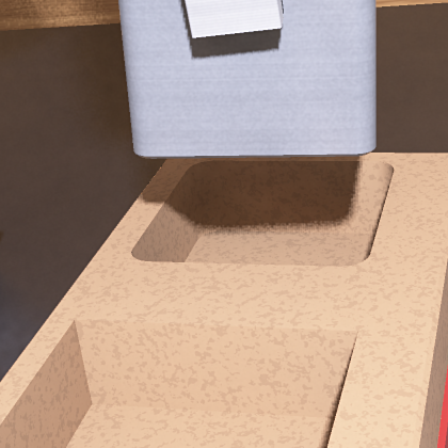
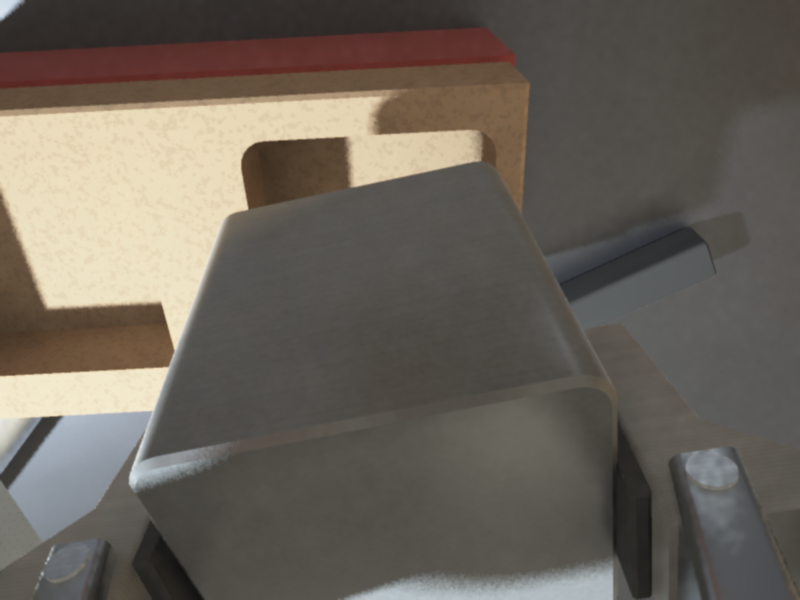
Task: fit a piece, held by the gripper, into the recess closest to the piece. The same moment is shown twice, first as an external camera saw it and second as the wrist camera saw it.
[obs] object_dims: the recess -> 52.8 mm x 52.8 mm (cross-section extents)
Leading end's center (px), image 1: [262, 116]
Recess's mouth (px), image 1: [269, 207]
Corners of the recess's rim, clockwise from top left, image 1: [193, 160], [396, 161], [366, 267], [124, 260]
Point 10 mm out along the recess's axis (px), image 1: [265, 168]
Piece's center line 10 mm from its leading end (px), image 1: [260, 73]
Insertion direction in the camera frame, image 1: [0.09, 0.89, 0.44]
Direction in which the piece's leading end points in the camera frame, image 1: [0.04, 0.91, 0.42]
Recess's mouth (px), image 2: [375, 252]
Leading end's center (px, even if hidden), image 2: [383, 303]
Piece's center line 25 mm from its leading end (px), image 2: [391, 388]
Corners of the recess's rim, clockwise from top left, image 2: [236, 142], [497, 128], [489, 343], [274, 355]
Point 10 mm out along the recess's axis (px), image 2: [375, 274]
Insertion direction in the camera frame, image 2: [-0.03, -0.52, 0.86]
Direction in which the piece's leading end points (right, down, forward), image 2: [-0.07, -0.55, 0.83]
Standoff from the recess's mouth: 22.0 mm
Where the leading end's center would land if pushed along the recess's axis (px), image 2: [382, 252]
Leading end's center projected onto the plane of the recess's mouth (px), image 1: [271, 204]
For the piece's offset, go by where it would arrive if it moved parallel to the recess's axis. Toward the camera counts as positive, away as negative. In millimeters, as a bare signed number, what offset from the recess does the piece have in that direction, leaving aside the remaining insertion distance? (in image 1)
-1.5
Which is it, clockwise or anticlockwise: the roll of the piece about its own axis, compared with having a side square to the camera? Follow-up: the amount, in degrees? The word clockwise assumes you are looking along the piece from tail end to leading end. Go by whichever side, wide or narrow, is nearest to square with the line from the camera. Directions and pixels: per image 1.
Clockwise, 6 degrees
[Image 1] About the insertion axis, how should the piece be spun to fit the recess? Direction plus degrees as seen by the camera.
CW 9°
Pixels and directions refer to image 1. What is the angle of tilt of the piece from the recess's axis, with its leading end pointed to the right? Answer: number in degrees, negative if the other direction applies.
-3
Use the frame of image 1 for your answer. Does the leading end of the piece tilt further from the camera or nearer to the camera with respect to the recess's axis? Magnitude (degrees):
Nearer, 1 degree
